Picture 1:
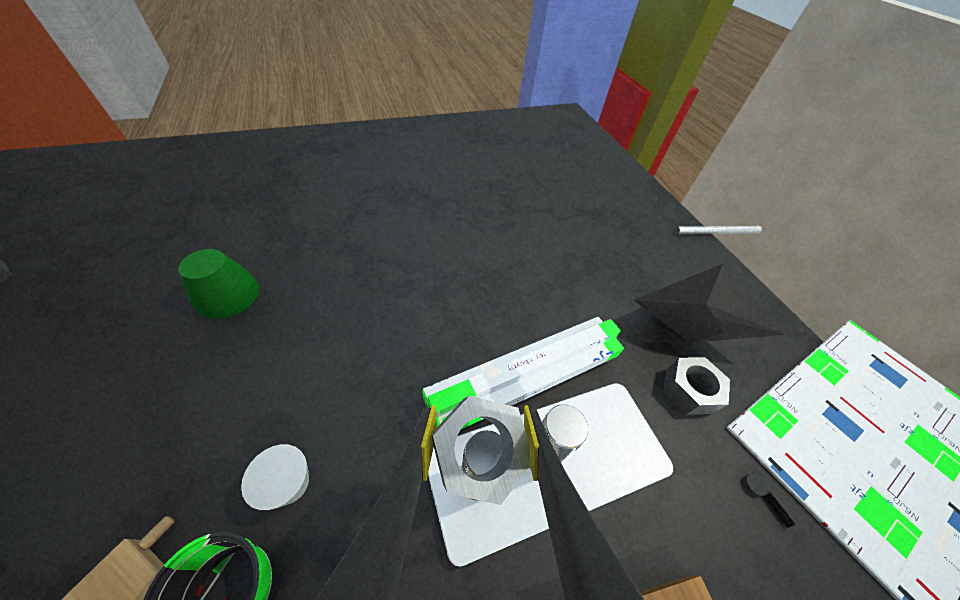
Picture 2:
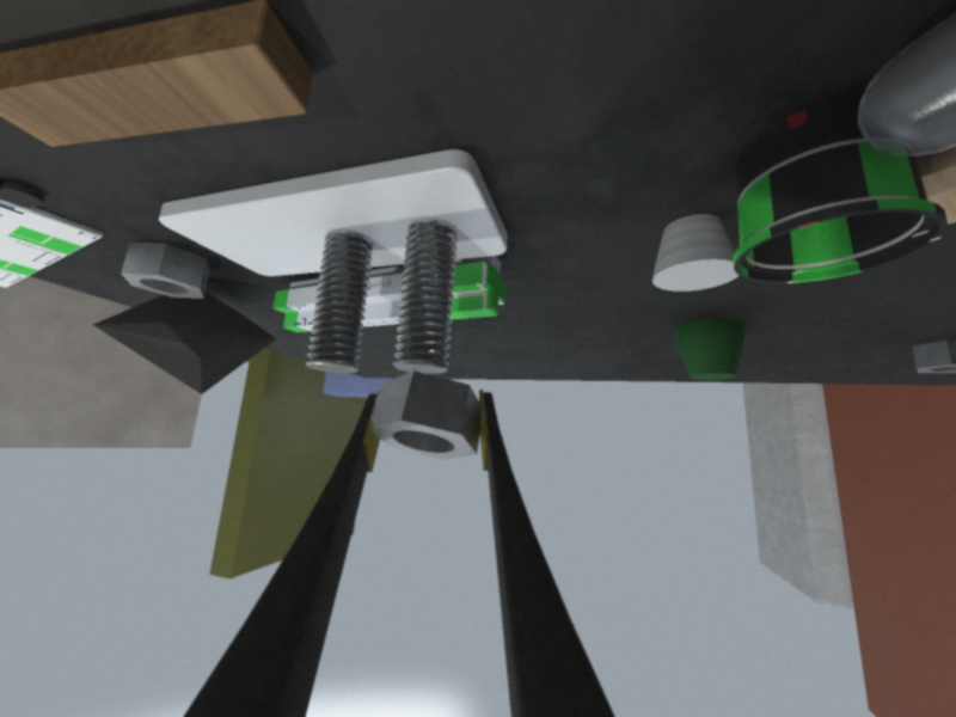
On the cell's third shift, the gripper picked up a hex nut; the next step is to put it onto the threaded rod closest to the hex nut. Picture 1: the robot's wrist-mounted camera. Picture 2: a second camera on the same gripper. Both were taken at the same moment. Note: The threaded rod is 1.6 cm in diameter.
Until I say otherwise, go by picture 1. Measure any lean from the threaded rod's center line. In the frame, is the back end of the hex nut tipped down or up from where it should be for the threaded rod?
down
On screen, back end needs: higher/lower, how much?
Higher, 18°
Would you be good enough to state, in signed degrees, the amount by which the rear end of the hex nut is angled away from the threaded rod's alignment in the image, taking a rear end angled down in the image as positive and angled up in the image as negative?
+18°
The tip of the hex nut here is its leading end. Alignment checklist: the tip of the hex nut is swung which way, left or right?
left
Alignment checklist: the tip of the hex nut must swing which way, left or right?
right
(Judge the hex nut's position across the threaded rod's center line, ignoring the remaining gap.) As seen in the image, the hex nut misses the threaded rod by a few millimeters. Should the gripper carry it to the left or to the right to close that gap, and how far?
To the right, 4.3 mm
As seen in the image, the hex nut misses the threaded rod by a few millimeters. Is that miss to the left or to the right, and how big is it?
To the left, 4.3 mm
